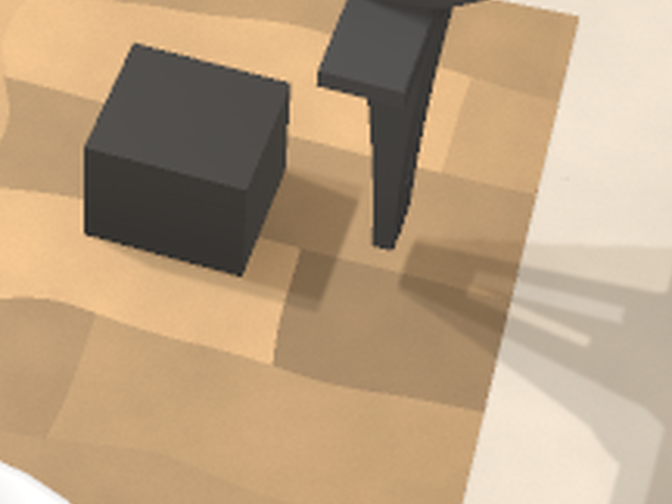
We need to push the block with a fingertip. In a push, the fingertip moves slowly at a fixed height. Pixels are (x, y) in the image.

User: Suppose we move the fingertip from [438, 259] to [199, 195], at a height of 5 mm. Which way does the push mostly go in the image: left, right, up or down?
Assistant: left

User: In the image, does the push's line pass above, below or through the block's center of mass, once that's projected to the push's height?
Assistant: Through it

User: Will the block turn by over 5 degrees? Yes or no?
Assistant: No
